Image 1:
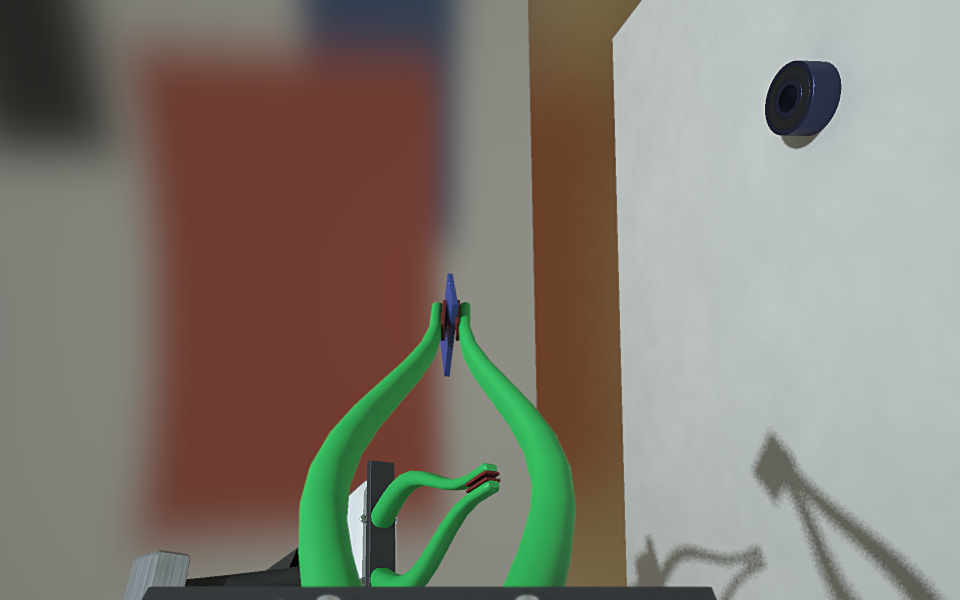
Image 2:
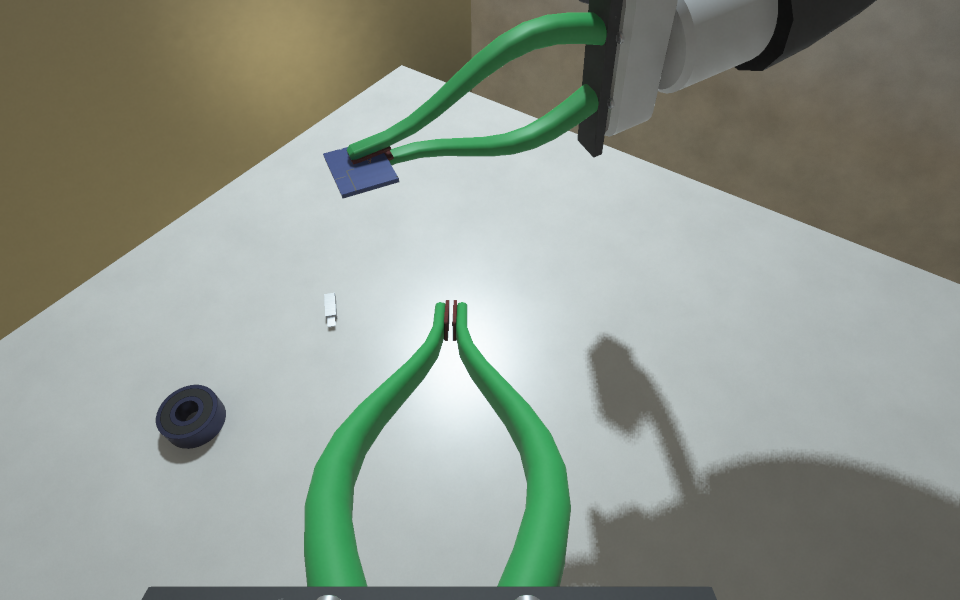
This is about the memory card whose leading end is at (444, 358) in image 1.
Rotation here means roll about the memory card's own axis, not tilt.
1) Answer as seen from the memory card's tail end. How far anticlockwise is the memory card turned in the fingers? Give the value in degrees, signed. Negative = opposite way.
6
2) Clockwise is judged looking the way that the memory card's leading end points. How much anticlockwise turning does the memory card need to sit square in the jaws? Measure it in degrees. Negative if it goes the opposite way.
-6
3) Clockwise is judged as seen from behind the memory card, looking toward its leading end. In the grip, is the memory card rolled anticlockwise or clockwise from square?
Anticlockwise
